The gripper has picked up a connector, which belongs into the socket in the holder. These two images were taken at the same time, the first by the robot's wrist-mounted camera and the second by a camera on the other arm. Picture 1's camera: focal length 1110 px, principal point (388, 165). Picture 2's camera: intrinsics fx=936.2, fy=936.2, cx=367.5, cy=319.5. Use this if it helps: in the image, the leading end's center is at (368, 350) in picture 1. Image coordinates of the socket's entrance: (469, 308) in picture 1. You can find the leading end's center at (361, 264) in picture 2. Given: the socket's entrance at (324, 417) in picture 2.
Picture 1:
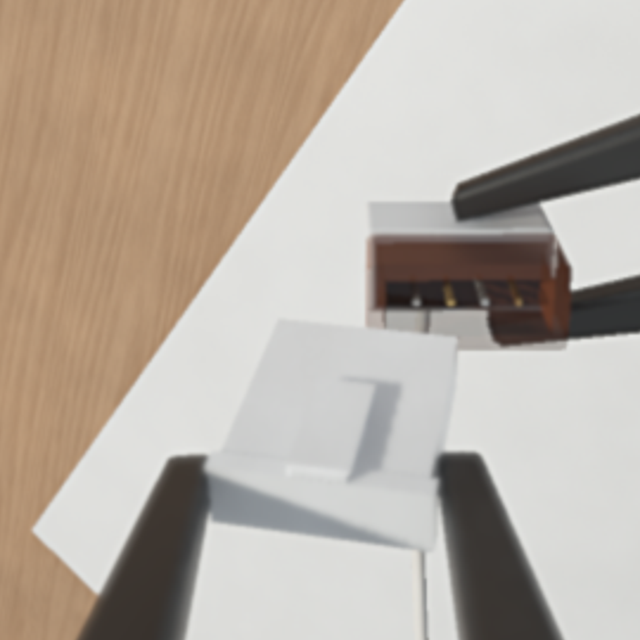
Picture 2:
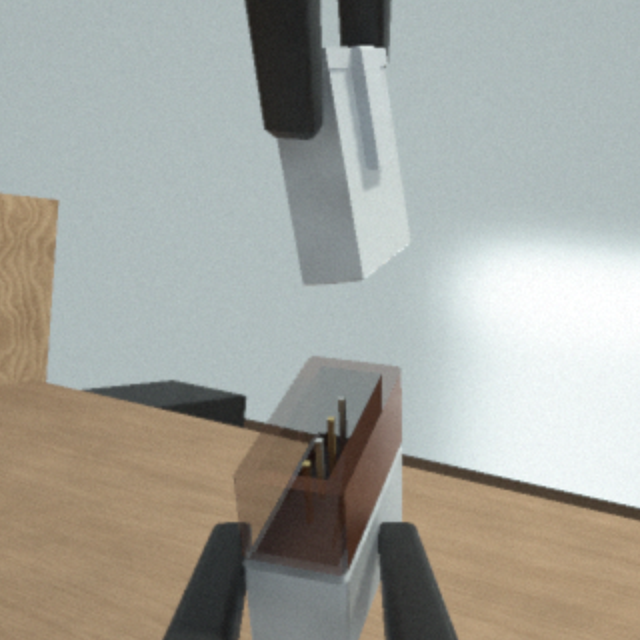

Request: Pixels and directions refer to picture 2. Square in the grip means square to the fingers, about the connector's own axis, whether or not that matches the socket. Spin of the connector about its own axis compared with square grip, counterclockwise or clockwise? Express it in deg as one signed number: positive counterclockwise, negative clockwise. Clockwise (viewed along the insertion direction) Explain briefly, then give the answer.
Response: Across its leading end, its midline runs from (333, 267) to (389, 261)
Square in the fingers, that would run from (334, 267) to (389, 261)
So it's rolled about 1° counterclockwise
Answer: 1
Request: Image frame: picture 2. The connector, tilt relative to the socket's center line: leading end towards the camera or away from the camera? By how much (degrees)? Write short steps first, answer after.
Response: If it were straight, the connector would be seen about 65° from end-on
It's seen about 80° from end-on
Its tail end leans 80 - 65 = 15° away from the camera, so its leading end points towards the camera
Answer: towards, 15 deg
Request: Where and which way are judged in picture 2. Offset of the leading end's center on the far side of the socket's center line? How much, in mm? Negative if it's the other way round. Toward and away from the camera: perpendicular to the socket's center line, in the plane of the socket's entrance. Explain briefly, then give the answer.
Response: Picture 2: leading end at (361, 264), socket at (324, 417)
Picture 1: leading end at (368, 350), socket at (469, 308)
Let g be the gap along the axis, d the offset away from picture 2's camera, and s the offset to the right in picture 2
s ≈ 4.8 mm
In picture 2 it looks 17.0 mm out along the axis: 0.83 g + 0.56 d - 0.02 s = 17.0
In picture 1 it looks -11.9 mm across the axis (right is positive): -1.0 d - 0.06 s = -11.9
Solving: g = 12.8 mm, d = 11.6 mm
Answer: 11.6
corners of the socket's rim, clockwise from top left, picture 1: (385, 280), (555, 279), (551, 335), (384, 336)
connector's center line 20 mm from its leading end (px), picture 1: (327, 483)
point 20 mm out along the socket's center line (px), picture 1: (489, 389)
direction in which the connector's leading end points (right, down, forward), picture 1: [0.17, -0.48, 0.86]
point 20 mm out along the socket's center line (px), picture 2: (315, 249)
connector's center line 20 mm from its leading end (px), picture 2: (331, 84)
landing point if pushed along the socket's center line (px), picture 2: (364, 360)
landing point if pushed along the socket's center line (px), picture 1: (365, 301)
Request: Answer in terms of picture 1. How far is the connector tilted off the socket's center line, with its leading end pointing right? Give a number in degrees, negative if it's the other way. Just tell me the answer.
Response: 14
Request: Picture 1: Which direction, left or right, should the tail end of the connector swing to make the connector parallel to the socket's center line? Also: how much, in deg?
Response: right, 14 deg
